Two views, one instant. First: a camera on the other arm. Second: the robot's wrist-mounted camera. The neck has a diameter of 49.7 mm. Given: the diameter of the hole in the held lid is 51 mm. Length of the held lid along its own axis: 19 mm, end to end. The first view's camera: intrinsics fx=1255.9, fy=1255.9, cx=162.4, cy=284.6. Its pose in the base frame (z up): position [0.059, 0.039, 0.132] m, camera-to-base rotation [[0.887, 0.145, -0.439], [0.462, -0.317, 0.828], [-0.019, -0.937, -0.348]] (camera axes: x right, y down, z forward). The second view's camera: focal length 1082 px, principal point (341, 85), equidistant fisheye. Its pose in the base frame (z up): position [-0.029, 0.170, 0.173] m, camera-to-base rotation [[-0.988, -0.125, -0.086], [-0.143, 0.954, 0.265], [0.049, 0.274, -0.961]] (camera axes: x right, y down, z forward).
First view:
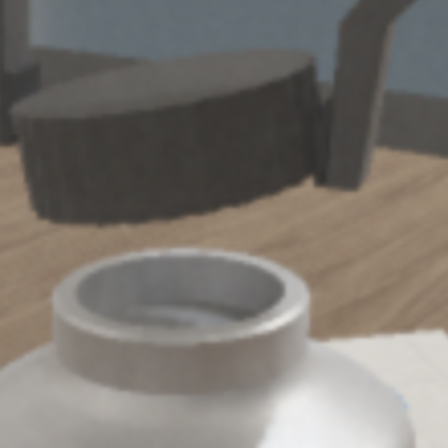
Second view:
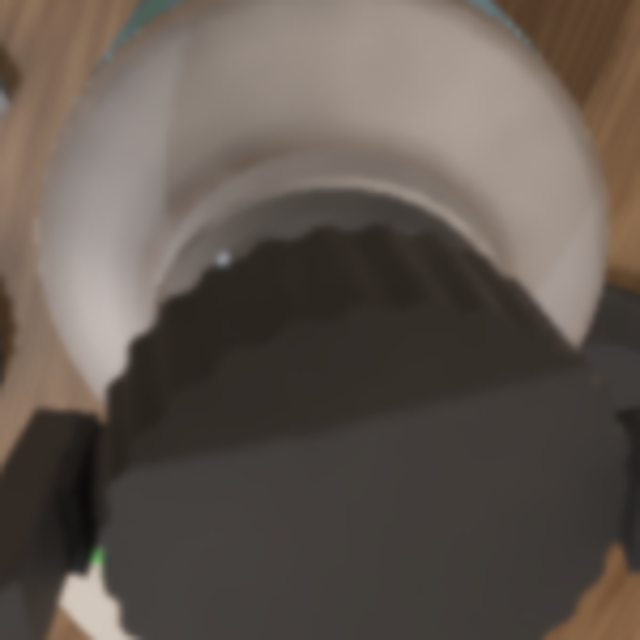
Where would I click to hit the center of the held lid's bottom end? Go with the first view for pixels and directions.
(178, 180)
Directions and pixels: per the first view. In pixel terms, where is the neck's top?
(179, 288)
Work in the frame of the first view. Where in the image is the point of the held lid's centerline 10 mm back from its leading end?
(170, 128)
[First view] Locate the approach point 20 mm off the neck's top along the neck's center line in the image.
(178, 189)
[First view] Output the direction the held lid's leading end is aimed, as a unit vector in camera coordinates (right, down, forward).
[0.17, 0.94, 0.30]
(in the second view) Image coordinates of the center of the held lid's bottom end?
(340, 445)
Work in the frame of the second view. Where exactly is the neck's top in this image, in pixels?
(333, 352)
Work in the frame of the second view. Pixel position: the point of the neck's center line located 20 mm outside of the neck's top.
(340, 436)
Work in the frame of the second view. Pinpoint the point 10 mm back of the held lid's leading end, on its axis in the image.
(359, 495)
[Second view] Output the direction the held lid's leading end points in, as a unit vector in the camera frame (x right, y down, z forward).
[-0.20, -0.26, 0.94]
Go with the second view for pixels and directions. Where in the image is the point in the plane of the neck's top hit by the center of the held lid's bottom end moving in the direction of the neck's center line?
(332, 353)
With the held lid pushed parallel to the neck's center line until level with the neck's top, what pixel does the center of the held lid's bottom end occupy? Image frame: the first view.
(180, 288)
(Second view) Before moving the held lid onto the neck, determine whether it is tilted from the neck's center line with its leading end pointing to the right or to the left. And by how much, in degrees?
9° left
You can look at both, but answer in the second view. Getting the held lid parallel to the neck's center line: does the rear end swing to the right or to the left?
left
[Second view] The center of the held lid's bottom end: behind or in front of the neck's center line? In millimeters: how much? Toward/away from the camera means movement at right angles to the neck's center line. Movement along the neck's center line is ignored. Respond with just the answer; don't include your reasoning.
0.2 mm behind
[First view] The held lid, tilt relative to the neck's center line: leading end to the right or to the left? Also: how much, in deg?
9° right
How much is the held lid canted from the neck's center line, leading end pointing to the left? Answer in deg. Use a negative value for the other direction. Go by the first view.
-9
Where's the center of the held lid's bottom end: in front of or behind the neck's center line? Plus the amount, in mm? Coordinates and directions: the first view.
0.1 mm behind
